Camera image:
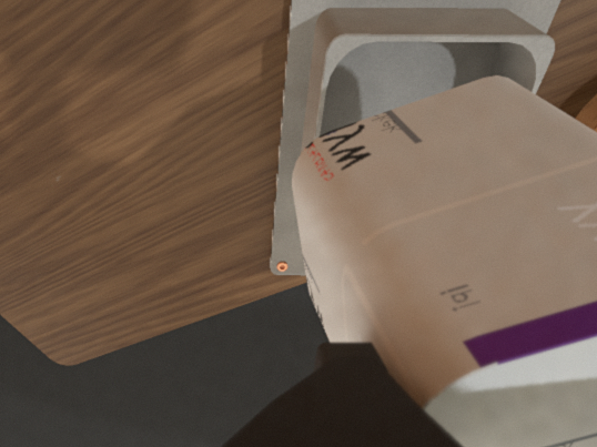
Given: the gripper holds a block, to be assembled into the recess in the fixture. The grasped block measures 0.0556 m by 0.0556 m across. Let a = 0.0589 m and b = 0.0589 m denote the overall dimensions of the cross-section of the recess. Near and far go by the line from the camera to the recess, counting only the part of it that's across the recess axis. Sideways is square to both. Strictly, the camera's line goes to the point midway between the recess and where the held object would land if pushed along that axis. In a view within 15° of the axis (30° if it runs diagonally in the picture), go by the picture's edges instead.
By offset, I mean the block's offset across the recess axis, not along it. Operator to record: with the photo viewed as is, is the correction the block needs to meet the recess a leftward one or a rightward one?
Rightward

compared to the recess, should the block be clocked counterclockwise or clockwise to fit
clockwise

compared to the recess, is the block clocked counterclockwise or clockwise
counterclockwise
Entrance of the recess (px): (409,154)
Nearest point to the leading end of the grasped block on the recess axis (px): (437,209)

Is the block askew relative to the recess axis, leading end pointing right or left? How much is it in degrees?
8.6° left

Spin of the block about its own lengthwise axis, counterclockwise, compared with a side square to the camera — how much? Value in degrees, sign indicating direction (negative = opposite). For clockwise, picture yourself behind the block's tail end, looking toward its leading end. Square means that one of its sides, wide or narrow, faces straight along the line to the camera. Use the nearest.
-29.7

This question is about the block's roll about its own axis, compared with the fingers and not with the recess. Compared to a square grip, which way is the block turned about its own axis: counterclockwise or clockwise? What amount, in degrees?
14.8° counterclockwise
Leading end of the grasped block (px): (399,212)
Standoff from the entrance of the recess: 33.7 mm

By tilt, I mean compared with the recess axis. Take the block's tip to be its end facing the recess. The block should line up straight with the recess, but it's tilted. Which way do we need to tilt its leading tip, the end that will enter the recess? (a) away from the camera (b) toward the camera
a

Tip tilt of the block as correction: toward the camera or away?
As correction, the tip should be tilted 7.4° away from the camera.
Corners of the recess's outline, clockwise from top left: (333,41), (554,42), (466,238), (305,235)
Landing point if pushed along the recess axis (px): (377,157)
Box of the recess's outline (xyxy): [305, 41, 554, 238]
